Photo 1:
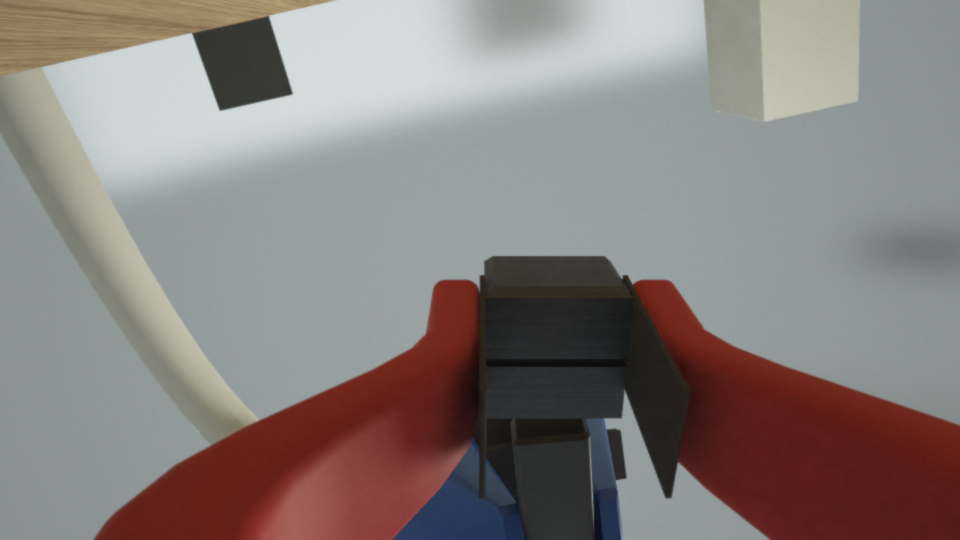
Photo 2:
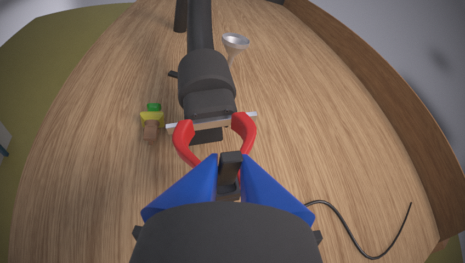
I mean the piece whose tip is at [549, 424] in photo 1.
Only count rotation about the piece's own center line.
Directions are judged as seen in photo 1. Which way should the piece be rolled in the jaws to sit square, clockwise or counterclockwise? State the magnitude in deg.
Counterclockwise, 13°
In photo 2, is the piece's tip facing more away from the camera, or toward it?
Away
